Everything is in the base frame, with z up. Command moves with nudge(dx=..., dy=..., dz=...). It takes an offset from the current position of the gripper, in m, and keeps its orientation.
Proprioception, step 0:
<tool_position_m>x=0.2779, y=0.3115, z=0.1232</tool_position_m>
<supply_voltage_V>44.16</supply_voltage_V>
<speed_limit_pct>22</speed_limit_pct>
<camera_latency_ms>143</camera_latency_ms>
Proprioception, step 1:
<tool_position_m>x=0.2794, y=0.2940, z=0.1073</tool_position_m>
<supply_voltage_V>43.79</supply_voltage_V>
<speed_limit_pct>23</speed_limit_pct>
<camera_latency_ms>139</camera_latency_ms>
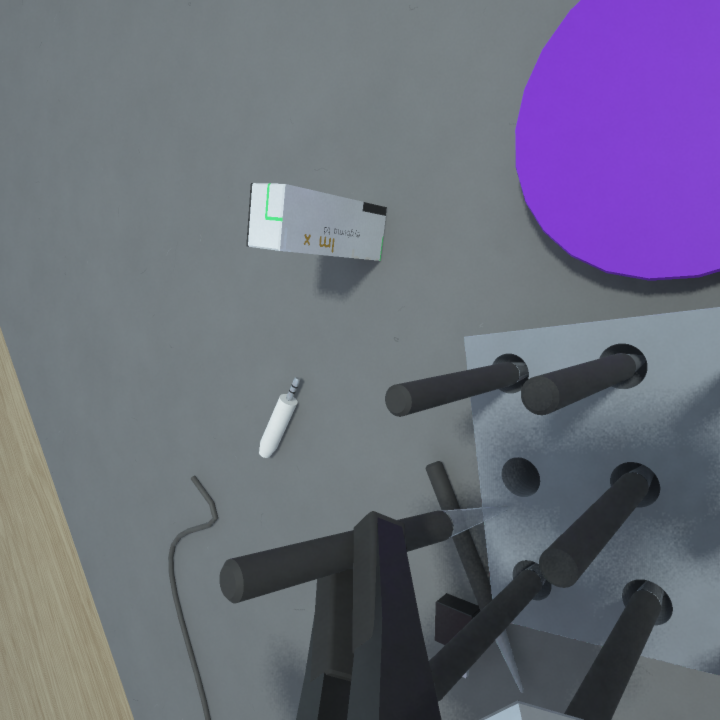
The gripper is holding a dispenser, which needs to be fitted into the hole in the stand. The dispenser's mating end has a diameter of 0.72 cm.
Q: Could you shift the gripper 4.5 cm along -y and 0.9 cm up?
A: nudge(dx=0.0000, dy=-0.0450, dz=0.0090)
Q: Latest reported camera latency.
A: 139 ms
